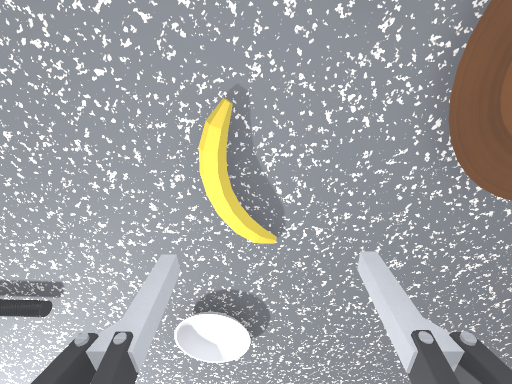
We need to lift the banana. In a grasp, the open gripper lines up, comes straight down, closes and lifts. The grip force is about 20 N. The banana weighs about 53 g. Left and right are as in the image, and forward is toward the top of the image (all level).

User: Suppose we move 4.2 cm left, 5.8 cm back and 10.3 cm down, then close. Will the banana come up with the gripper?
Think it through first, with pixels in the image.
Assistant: Open fingertips: (175, 237) and (273, 235)
Their height above the table: 1.6 cm
Way in: clear.
The fingers overlap it by 0.5 cm from their tips.
They meet a corner or a slope.
That's too steep for friction to hold.
Answer: No.

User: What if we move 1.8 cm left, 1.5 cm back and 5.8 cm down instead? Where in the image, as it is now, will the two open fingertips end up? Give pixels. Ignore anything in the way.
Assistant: (180, 227) and (307, 225)

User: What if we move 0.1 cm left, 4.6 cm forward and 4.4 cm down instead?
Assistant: (187, 163) and (346, 158)
